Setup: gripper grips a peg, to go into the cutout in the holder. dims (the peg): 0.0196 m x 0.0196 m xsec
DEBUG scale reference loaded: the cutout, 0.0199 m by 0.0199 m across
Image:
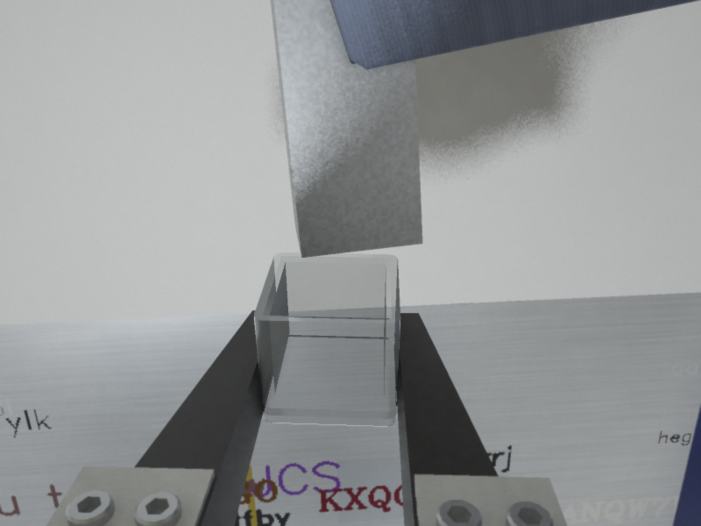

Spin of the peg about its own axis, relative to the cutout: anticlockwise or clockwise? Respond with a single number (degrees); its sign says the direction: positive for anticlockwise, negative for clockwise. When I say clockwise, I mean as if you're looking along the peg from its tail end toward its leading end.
11
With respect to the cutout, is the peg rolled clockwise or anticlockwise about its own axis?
anticlockwise
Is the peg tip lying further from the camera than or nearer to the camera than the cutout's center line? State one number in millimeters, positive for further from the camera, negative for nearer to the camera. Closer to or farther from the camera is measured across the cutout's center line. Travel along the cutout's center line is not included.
0
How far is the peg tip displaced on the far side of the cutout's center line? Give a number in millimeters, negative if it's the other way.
0
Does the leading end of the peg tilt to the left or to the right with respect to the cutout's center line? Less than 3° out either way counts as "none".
right
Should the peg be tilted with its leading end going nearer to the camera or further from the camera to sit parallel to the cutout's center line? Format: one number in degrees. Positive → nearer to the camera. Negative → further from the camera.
-9
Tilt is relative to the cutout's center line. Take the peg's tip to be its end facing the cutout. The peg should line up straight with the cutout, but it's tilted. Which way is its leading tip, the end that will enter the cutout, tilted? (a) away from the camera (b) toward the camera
b
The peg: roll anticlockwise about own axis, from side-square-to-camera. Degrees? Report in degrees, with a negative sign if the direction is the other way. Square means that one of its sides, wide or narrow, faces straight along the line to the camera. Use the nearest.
7
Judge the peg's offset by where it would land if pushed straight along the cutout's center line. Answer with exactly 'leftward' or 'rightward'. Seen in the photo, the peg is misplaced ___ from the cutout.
rightward
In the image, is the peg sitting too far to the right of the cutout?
Yes
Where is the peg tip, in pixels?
(354, 234)
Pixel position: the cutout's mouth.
(331, 284)
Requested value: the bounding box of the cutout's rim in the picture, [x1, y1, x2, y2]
[268, 257, 386, 315]
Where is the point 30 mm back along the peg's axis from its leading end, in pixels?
(339, 53)
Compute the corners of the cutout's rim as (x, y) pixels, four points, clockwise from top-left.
(285, 257), (385, 259), (386, 315), (268, 312)
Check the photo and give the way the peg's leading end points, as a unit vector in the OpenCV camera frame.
[0.08, 0.94, 0.32]
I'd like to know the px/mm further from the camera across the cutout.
2.8
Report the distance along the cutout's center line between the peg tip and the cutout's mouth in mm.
10 mm
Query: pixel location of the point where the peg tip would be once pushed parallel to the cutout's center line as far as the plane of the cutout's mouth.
(354, 283)
